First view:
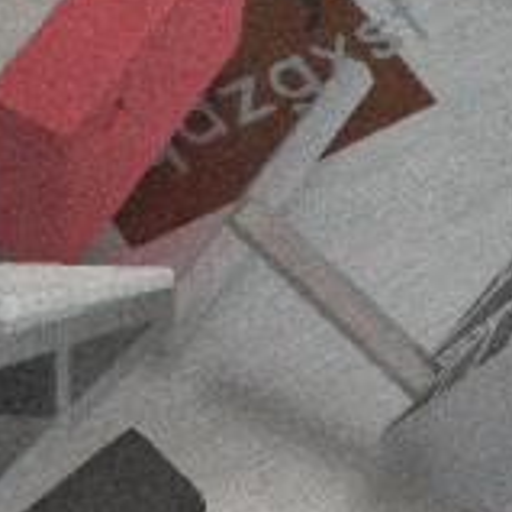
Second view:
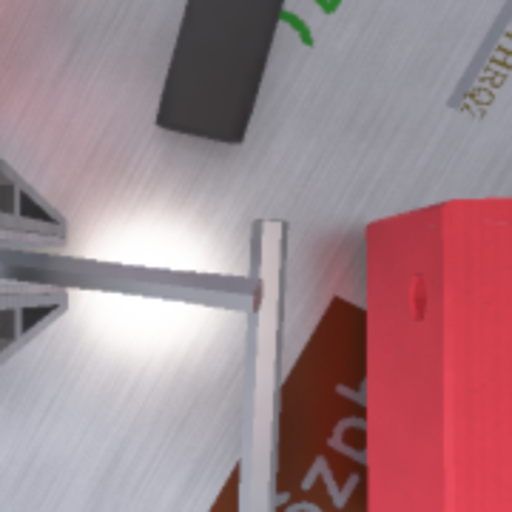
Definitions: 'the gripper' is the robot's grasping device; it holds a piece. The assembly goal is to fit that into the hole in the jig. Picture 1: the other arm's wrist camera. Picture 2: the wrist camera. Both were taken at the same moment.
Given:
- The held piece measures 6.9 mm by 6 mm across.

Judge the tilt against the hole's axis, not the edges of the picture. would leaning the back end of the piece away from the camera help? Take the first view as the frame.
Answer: no
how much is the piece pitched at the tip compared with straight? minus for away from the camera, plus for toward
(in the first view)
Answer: +10.5°
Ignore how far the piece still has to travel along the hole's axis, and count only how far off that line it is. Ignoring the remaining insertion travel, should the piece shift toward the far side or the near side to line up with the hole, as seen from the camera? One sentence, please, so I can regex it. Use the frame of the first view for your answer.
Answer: It should shift toward the near side.
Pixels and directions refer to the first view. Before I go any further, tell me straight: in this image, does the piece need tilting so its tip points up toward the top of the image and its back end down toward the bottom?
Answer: No
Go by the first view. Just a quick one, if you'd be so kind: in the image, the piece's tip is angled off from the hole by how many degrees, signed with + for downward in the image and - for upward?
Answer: -15.3°
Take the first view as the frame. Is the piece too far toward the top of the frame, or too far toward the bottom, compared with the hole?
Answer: Too far toward the bottom
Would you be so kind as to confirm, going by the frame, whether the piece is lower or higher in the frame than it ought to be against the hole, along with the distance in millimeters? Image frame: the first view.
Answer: Lower, 3.2 mm
